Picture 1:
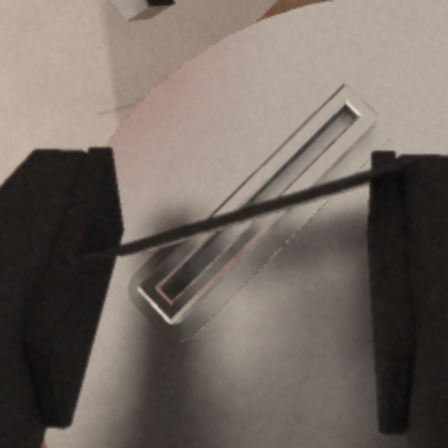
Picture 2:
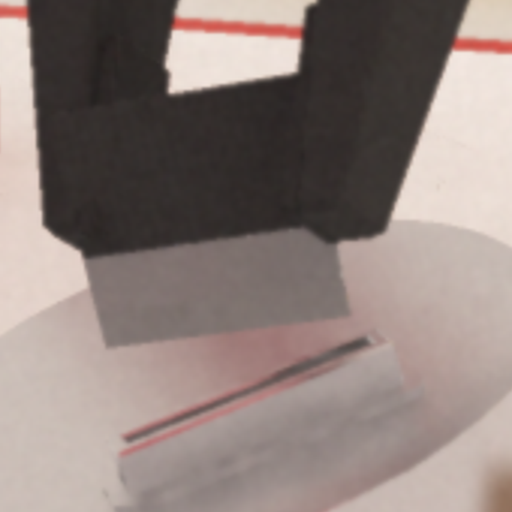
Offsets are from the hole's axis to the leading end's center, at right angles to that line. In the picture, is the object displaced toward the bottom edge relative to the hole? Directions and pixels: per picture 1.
Yes
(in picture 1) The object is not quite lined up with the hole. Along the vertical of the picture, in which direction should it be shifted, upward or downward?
Upward
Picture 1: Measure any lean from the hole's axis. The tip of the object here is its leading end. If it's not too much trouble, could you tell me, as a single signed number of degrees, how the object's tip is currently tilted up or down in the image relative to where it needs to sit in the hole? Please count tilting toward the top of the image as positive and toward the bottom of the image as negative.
+6°
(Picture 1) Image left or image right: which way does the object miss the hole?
Image right
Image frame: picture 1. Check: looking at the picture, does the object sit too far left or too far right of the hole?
Too far right
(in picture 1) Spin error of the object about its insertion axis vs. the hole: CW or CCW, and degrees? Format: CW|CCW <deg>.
CW 29
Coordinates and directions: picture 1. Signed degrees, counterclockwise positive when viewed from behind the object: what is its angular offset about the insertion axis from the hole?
-29
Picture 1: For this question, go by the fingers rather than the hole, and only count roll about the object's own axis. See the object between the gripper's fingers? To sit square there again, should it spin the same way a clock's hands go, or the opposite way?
It should spin the same way as a clock's hands, by 17°.
